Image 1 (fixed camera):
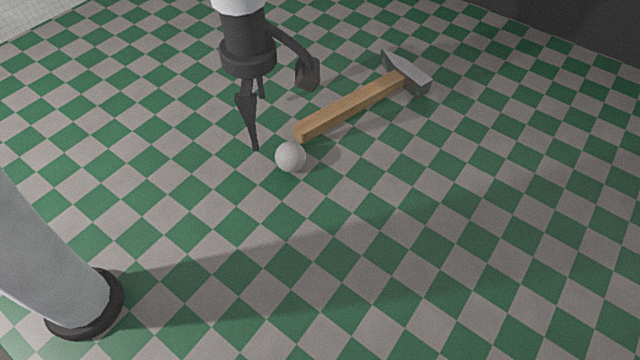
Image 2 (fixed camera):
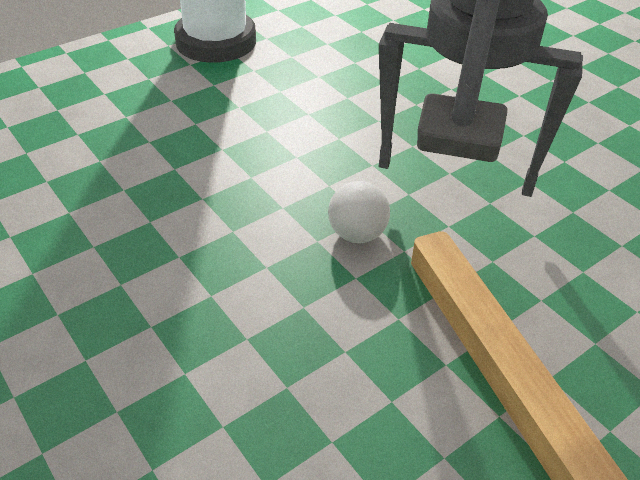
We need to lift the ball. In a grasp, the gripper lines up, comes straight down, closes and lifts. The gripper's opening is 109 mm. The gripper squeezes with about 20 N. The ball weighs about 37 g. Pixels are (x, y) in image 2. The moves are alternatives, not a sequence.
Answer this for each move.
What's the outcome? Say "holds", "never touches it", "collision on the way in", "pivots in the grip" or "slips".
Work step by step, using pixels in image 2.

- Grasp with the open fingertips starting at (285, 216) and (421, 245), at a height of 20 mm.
Way in: a finger hits the hammer at (422, 246).
Answer: collision on the way in

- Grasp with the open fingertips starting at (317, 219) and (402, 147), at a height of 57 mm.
Way in: clear.
Between the pads: nothing. They close 8 mm short of it.
Answer: never touches it

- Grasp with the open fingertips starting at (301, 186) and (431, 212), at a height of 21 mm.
Way in: clear.
The fingers overlap it by 20 mm from their tips.
They meet a corner or a slope.
That's too steep for friction to hold.
Answer: slips
